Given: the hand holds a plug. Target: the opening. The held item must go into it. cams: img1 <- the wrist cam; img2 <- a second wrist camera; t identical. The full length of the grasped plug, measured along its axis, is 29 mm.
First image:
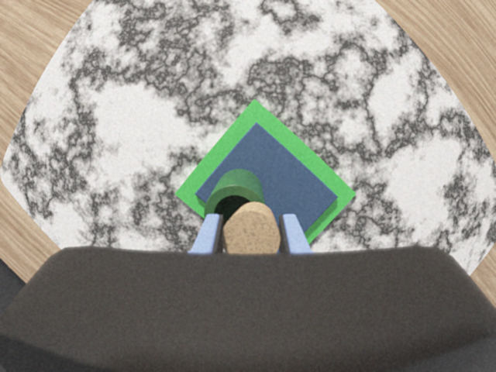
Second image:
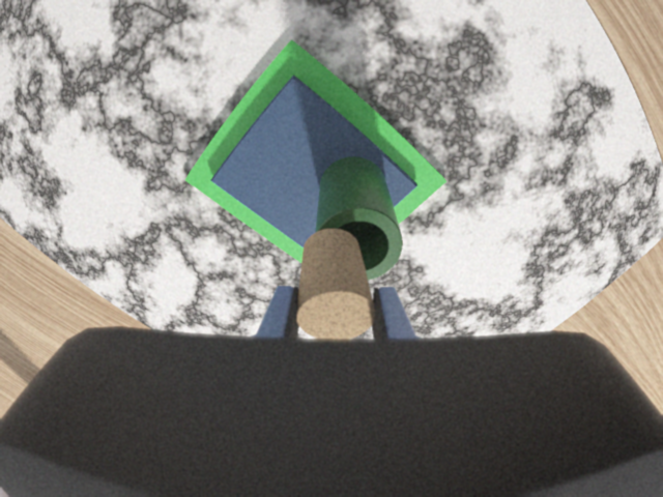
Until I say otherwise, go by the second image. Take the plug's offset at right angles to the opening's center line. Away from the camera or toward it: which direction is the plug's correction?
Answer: Away from the camera.
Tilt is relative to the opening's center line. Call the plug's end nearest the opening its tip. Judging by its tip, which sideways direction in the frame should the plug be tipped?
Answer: Right
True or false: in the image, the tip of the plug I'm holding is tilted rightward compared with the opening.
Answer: False
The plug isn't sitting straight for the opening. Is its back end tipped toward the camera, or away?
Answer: Away
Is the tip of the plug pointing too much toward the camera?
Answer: Yes
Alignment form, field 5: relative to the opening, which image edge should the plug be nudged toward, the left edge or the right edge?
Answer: Right edge
